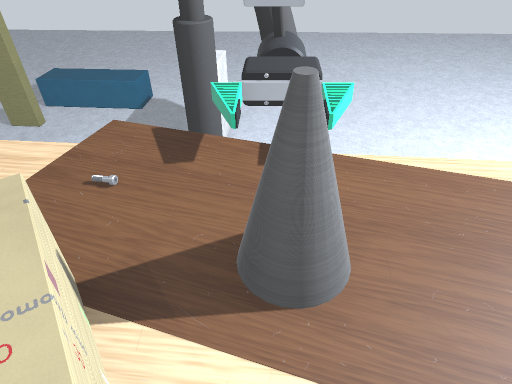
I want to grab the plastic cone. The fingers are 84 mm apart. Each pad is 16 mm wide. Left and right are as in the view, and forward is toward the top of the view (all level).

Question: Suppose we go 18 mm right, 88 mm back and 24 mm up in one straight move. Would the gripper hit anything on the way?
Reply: No
